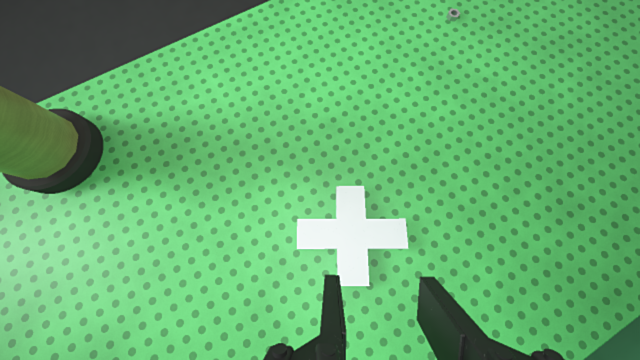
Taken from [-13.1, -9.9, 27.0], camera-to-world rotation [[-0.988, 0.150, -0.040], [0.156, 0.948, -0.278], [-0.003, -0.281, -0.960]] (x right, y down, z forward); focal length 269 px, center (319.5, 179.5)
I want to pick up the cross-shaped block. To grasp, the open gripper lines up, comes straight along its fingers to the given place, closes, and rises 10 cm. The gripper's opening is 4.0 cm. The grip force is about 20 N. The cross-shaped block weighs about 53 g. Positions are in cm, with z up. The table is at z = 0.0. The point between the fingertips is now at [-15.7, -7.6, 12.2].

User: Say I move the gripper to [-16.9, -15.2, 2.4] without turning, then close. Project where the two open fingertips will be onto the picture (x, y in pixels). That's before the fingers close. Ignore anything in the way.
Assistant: [330, 193] and [373, 194]

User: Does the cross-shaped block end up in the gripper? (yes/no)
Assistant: no

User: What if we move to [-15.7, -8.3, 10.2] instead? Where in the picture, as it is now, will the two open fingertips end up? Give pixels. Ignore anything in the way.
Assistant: [334, 279] and [403, 280]

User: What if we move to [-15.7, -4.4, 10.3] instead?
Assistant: [347, 354] and [420, 356]
